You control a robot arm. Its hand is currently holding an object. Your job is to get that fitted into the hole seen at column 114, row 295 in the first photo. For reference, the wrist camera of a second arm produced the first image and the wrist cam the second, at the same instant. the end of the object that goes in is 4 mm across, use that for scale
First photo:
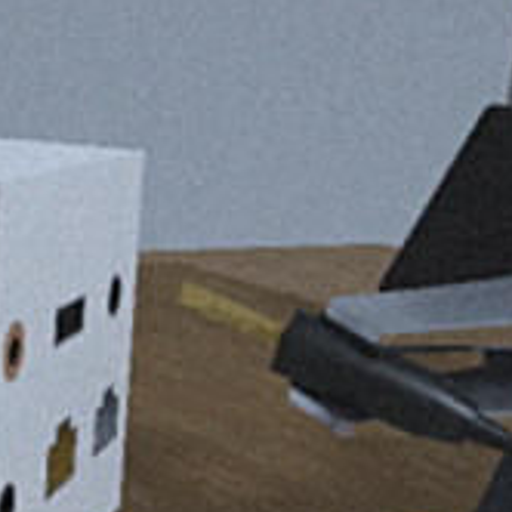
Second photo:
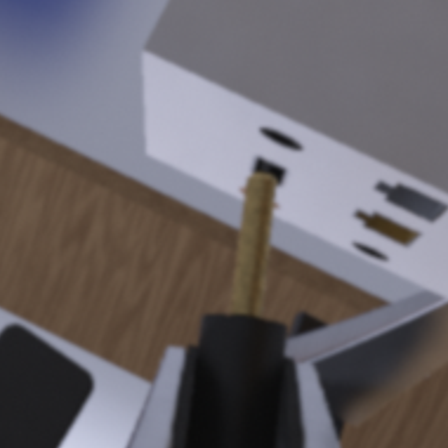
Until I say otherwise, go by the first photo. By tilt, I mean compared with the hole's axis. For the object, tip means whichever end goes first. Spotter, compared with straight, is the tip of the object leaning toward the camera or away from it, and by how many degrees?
Toward the camera, 4°
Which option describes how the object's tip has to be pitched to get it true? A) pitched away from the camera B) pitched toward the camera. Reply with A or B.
A
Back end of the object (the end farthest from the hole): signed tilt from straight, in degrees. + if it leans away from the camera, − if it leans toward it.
4°
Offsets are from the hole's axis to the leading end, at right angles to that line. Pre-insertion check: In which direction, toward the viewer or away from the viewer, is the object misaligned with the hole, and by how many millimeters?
Away from the viewer, 10.2 mm
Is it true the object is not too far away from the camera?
No
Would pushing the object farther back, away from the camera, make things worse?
Yes
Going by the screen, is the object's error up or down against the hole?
The error is up on the screen.
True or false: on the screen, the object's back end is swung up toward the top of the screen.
False
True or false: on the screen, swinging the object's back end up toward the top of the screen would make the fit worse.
False
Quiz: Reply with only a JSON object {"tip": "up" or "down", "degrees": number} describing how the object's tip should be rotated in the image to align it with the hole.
{"tip": "down", "degrees": 18}
